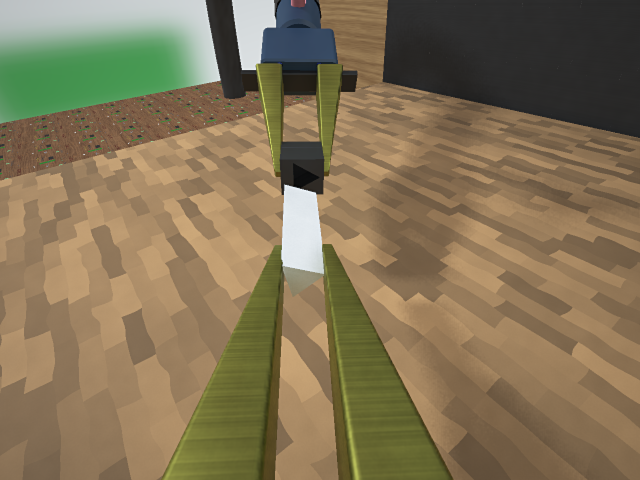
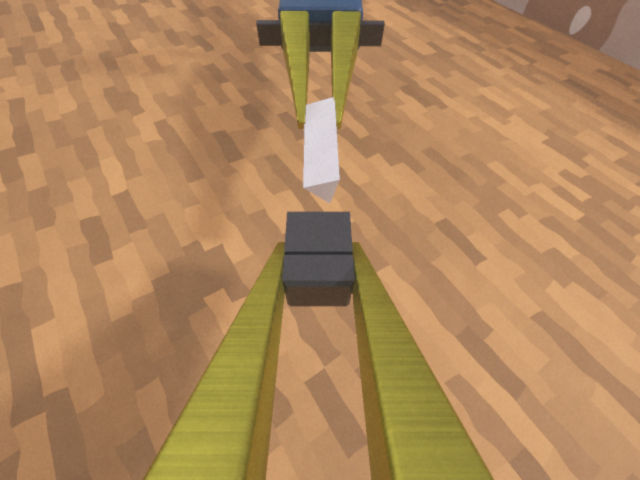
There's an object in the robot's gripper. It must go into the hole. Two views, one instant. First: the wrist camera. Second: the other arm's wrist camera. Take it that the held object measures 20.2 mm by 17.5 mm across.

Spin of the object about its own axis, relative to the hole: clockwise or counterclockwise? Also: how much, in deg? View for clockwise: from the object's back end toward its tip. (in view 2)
Counterclockwise, 13 deg
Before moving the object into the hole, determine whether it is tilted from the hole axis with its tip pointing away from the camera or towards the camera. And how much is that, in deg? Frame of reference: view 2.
Towards, 1 deg
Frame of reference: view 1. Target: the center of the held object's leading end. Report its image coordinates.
x=297, y=196
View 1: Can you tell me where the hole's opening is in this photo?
x=302, y=177
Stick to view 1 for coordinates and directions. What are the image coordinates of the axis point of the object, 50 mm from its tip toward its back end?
x=299, y=245
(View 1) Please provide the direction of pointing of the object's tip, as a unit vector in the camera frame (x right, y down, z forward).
[-0.06, -0.60, 0.80]
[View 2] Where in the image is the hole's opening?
x=318, y=227
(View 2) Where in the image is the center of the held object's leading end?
x=324, y=190
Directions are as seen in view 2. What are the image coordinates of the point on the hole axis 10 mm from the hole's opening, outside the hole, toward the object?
x=318, y=211
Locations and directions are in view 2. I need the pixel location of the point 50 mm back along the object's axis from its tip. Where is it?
x=322, y=131
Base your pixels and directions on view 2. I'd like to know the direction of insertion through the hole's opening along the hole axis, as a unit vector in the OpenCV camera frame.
[0.00, 0.84, -0.54]
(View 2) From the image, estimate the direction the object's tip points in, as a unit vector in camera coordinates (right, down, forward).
[0.01, 0.83, -0.56]
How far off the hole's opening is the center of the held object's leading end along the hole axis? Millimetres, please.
25 mm
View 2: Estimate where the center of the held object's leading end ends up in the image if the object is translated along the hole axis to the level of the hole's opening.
x=324, y=228
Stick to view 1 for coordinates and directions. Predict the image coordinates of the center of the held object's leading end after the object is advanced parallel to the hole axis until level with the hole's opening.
x=297, y=179
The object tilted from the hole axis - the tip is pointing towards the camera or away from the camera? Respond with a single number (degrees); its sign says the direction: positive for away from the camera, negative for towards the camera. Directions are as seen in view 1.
-1
